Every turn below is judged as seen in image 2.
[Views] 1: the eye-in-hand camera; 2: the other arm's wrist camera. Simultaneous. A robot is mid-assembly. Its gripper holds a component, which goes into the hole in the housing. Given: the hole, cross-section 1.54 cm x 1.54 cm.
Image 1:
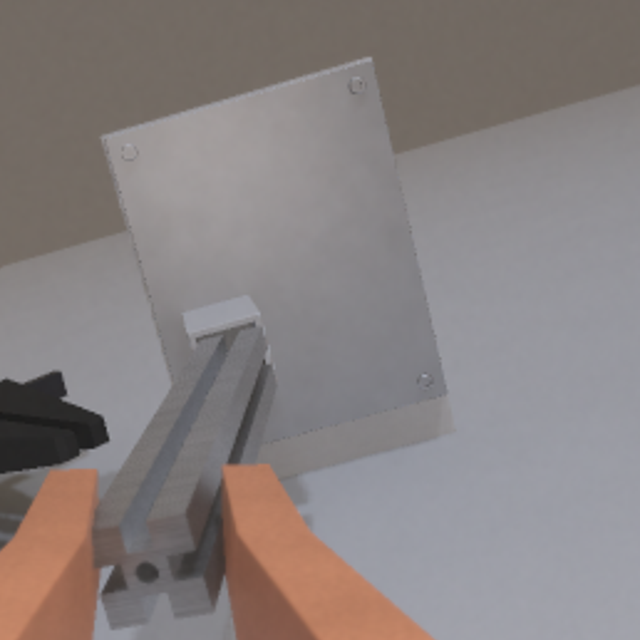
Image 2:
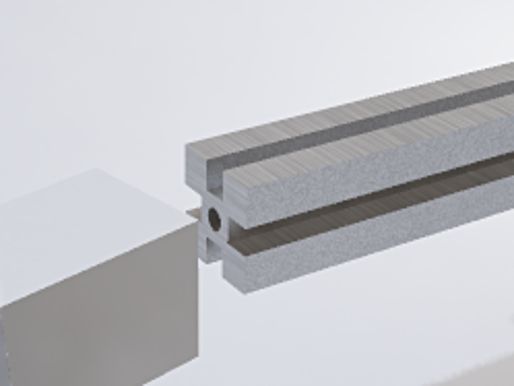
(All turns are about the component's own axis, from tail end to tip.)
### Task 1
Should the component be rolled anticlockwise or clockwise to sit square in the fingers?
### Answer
anticlockwise
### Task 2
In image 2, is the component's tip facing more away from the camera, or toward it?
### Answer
toward
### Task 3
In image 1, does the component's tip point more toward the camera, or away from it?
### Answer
away
